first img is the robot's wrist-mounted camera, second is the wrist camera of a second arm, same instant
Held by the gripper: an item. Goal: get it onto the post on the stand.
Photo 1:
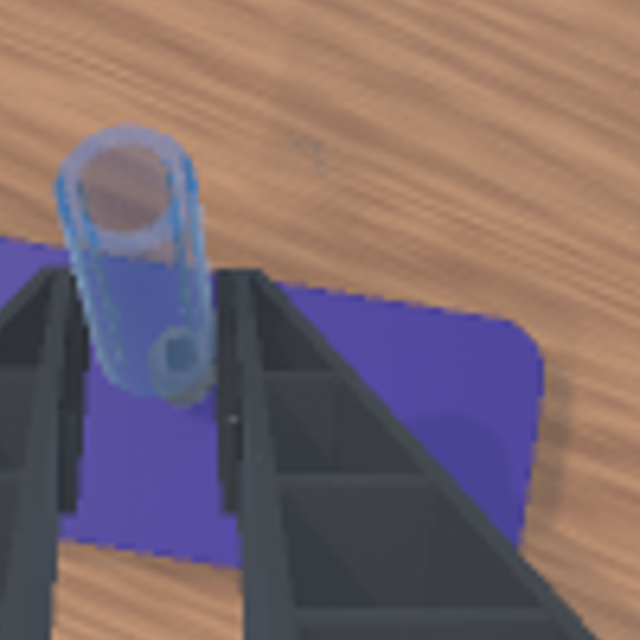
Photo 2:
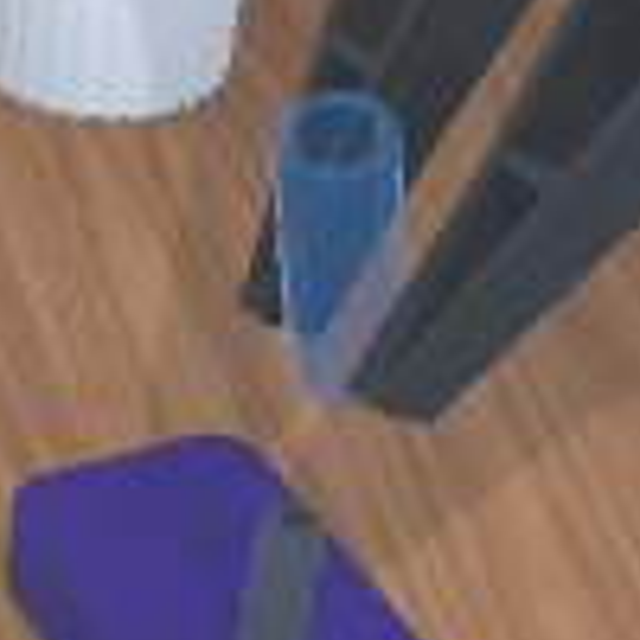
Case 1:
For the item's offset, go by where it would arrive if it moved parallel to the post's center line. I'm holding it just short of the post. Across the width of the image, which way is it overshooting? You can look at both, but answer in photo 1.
To the left.
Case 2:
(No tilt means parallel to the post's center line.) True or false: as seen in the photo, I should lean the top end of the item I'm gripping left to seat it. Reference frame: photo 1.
False
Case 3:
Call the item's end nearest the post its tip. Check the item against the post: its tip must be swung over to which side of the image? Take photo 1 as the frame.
Left
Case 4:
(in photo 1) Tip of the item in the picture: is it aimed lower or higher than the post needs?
lower
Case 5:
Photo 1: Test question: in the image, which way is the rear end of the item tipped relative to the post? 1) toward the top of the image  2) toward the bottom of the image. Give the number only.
1
